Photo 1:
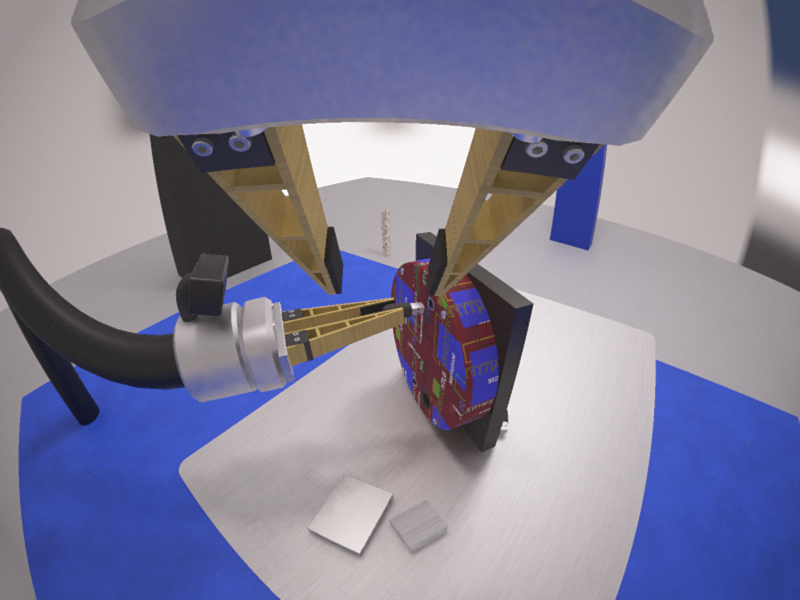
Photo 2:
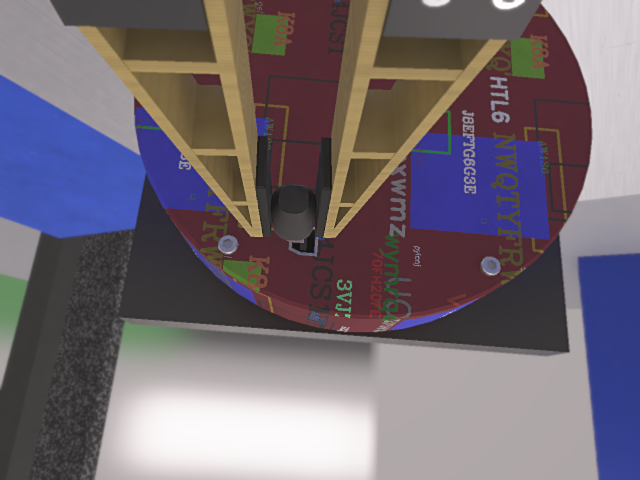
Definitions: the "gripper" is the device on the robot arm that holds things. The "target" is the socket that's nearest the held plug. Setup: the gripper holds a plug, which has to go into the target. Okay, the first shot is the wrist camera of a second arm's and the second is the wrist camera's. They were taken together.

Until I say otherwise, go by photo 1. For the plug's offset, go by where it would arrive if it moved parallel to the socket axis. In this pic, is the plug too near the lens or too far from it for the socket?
Too near

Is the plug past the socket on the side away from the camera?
No

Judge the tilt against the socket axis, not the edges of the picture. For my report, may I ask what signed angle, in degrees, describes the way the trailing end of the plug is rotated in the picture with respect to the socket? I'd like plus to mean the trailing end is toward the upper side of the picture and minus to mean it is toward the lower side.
+6°

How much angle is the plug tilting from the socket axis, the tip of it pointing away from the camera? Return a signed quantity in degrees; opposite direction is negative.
+3
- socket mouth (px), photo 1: (431, 304)
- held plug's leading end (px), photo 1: (422, 308)
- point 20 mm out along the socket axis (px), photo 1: (410, 308)
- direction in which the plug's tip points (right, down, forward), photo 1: [0.93, -0.09, 0.36]
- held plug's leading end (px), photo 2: (293, 230)
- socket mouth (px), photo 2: (303, 240)
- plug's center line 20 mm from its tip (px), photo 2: (293, 214)
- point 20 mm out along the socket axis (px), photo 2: (305, 220)
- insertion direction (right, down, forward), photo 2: [-0.04, 0.30, 0.95]
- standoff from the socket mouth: 10.1 mm
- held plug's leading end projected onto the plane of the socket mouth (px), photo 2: (293, 239)
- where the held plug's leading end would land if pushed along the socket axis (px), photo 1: (432, 305)
